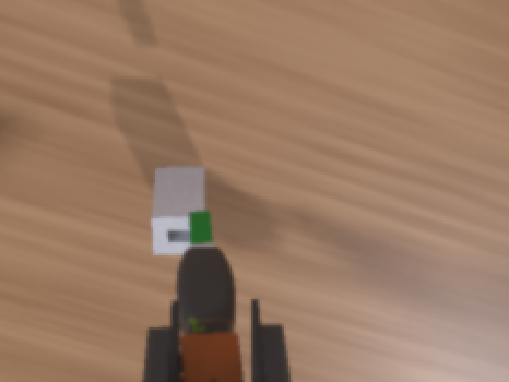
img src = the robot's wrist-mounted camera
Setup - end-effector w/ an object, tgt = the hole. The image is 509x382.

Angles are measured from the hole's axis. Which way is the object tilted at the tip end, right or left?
Left

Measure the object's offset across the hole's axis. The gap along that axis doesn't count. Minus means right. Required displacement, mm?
3 mm

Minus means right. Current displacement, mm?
-3 mm

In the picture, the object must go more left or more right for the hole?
More left

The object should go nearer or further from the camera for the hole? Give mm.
Further, 7 mm.

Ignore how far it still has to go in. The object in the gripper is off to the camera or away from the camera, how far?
To the camera, 7 mm.
